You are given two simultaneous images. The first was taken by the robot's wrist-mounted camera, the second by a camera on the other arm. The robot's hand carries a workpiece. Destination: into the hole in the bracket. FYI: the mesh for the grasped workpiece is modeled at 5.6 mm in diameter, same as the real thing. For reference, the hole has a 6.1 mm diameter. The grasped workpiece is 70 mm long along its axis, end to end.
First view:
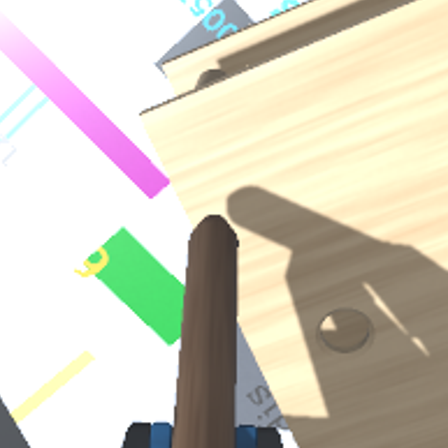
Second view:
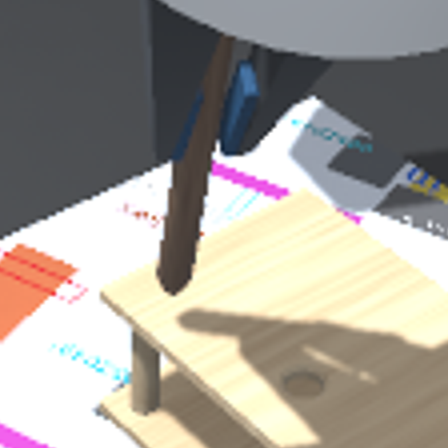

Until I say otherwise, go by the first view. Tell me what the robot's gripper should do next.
Tilt the workpiece's rear end 11.6° toward the viewer, pivoting on its tip. Shift the workpiece 15.8 mm to the right and 17.4 mm away from the viewer. Then guide it straight in.
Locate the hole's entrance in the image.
[345, 334]
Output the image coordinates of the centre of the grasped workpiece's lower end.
[214, 225]
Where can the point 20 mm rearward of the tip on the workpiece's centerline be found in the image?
[208, 337]
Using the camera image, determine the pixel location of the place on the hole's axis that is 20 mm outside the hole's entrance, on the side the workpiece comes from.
[353, 419]
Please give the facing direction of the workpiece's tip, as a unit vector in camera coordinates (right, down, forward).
[0.02, -0.59, 0.81]
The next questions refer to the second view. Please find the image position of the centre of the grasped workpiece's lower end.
[172, 287]
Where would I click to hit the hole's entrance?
[304, 381]
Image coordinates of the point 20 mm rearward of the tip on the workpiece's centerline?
[186, 200]
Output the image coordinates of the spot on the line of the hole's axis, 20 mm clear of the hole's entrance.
[313, 278]
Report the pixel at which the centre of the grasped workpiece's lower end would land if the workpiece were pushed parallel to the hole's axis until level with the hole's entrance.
[171, 322]
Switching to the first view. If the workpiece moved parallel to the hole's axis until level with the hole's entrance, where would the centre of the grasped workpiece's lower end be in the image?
[218, 203]
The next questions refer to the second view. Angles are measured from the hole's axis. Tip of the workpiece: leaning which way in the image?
Left
